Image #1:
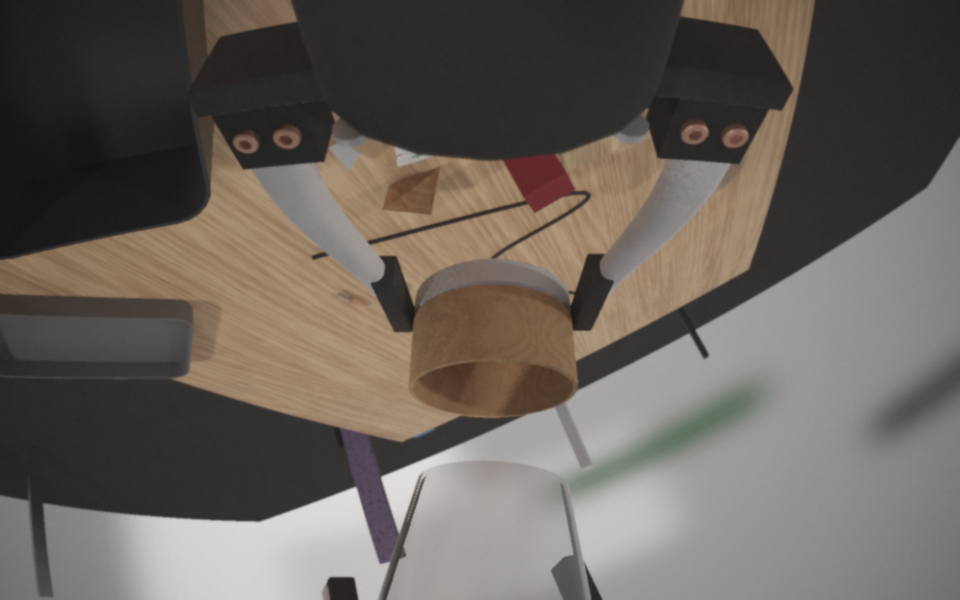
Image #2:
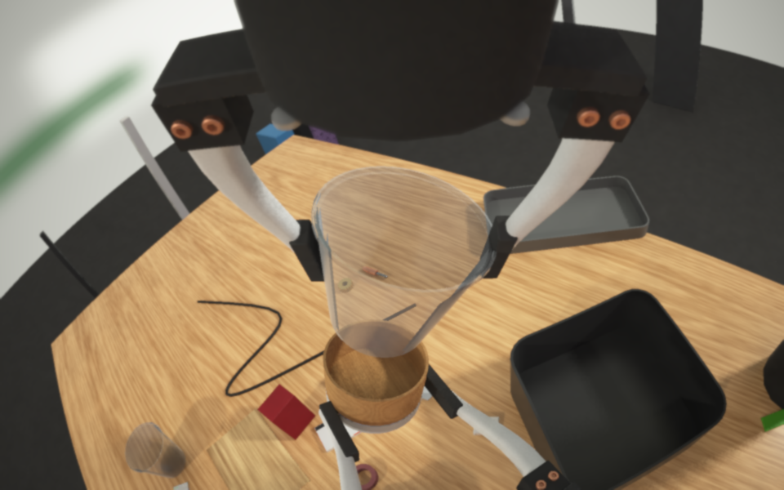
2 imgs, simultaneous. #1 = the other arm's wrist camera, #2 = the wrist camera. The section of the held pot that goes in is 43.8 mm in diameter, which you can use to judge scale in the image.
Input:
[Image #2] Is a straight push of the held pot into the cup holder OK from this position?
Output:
Not yet. Tilt the held pot's rear end 8° left and 7° away from the camera, pivoting on its leading end. Then slide it straight in.
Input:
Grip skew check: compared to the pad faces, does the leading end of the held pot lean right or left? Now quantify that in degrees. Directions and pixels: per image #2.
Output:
13° left
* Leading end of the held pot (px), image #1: (492, 488)
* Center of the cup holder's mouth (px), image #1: (493, 392)
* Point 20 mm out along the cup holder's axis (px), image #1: (493, 455)
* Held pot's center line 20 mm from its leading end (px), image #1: (488, 554)
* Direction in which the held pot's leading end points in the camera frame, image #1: [0.07, -0.76, 0.65]
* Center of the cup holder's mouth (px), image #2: (376, 357)
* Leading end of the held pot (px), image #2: (379, 315)
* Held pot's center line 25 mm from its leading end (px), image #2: (390, 277)
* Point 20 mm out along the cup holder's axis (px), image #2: (377, 330)
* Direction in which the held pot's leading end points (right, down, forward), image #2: [-0.20, 0.72, 0.66]
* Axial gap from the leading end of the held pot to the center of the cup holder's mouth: 3.0 cm
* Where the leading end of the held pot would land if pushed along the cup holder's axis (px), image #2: (376, 357)
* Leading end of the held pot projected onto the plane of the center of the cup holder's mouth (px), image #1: (492, 393)
